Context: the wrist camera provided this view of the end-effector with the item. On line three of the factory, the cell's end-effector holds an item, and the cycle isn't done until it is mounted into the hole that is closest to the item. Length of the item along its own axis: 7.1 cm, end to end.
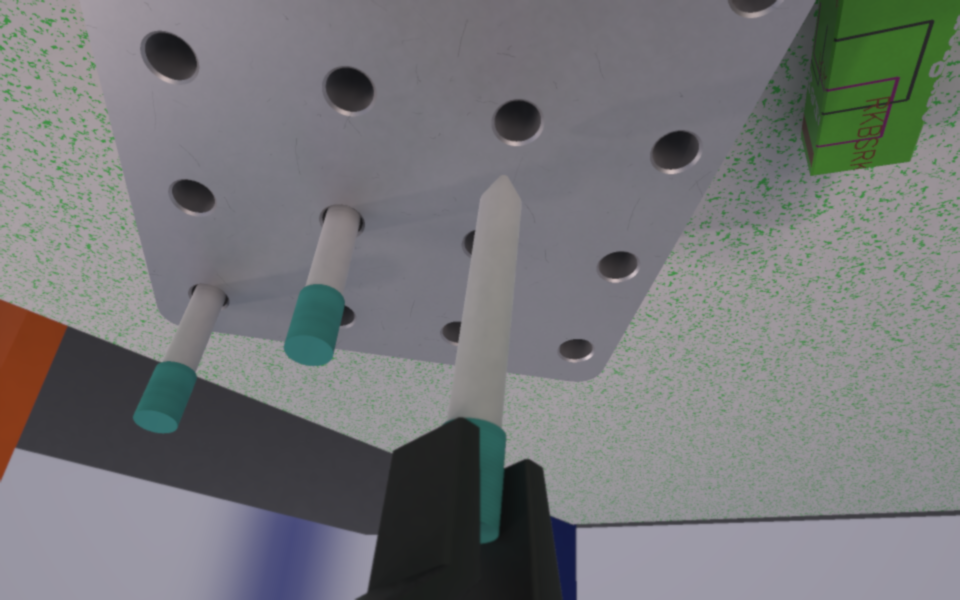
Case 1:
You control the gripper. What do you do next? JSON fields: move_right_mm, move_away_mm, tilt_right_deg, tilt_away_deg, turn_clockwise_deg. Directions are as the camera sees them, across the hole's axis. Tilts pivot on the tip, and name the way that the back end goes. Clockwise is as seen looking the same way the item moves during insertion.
{"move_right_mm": 3.2, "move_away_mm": -5.5, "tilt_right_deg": 5, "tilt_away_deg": -4, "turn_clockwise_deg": 0}
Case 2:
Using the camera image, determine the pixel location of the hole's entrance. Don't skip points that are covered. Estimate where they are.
(517, 123)
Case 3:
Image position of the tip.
(503, 178)
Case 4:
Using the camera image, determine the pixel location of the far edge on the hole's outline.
(518, 143)
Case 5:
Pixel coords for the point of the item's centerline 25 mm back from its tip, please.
(492, 270)
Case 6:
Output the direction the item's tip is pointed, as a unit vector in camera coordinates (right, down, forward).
[0.11, -0.77, 0.63]
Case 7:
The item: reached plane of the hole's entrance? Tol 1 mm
no
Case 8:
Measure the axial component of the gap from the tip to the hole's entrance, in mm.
12
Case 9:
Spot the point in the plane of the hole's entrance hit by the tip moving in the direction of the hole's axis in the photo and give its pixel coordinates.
(503, 146)
